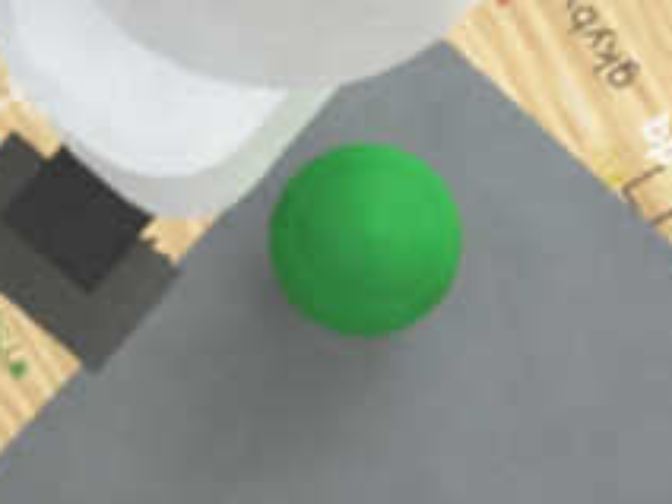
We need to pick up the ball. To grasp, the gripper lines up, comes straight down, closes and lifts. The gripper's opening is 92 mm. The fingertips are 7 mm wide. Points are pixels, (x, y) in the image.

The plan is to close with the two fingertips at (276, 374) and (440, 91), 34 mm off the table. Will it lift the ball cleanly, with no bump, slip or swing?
Yes.
